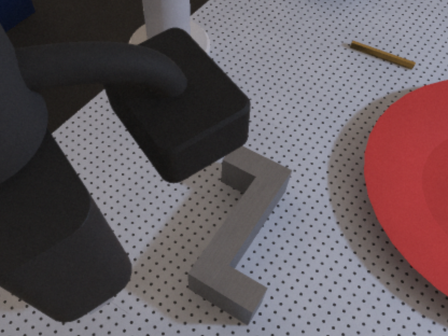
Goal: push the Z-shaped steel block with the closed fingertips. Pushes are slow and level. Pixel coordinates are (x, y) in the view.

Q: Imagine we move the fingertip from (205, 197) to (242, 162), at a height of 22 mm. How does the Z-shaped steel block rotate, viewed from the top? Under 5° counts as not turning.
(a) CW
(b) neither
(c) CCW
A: a
